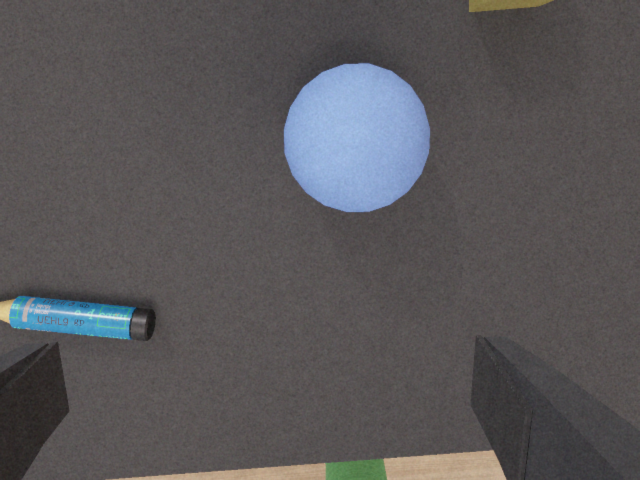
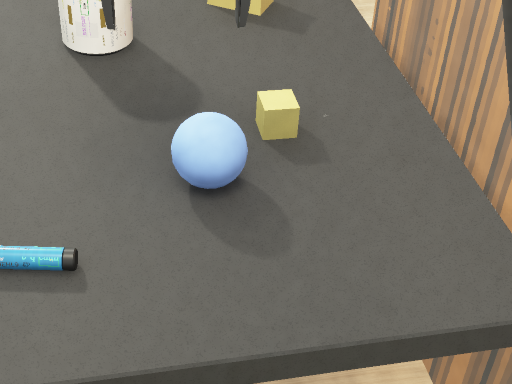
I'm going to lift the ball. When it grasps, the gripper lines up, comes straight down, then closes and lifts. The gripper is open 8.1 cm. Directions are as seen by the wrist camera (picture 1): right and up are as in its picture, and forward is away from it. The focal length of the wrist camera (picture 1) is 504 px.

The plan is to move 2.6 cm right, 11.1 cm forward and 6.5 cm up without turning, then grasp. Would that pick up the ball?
Yes

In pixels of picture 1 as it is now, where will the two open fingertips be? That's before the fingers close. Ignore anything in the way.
[260, 150] and [454, 147]
